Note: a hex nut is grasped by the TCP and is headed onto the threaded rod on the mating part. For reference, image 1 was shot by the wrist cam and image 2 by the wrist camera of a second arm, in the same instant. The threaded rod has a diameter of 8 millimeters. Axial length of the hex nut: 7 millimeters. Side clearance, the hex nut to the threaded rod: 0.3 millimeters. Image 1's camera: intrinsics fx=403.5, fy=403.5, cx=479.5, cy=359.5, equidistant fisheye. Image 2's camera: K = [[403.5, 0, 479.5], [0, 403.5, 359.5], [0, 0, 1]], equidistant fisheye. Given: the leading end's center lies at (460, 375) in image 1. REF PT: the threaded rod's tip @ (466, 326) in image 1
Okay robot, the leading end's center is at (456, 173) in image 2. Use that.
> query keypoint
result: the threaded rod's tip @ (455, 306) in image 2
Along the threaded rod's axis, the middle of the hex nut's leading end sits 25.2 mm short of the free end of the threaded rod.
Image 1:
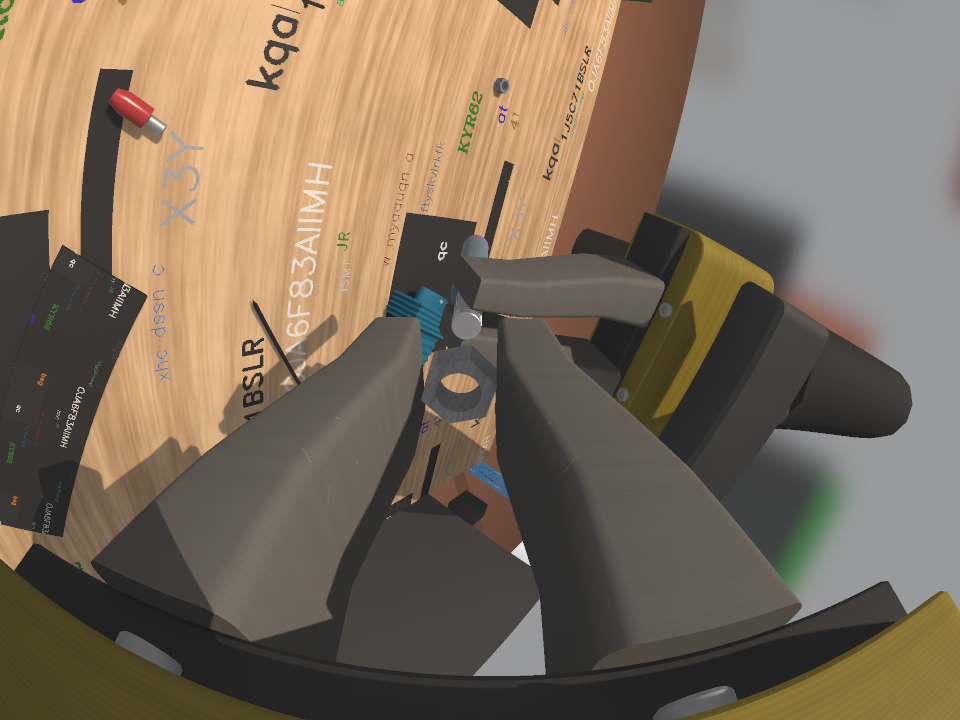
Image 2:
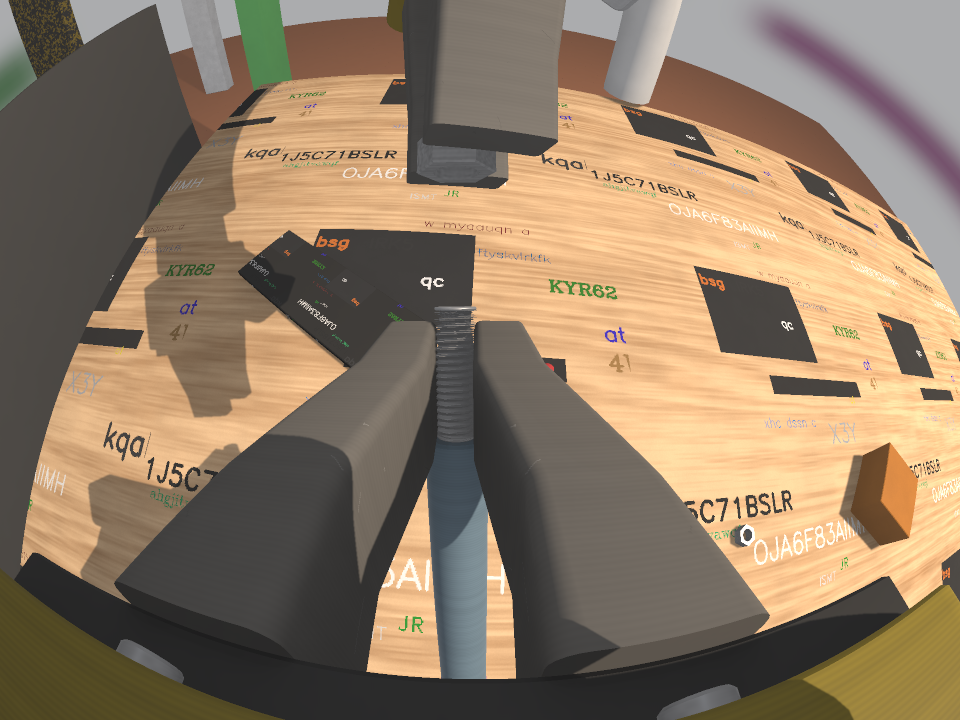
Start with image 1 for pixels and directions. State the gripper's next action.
It's lined up and straight, so guide it straight on.
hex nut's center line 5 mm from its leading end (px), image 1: (459, 388)
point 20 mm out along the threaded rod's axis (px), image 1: (461, 363)
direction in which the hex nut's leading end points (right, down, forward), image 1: [0.01, -0.46, 0.89]
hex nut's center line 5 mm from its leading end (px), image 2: (456, 148)
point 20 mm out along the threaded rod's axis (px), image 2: (455, 199)
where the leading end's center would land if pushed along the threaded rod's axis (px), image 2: (455, 306)
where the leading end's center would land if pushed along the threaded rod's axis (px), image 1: (466, 326)
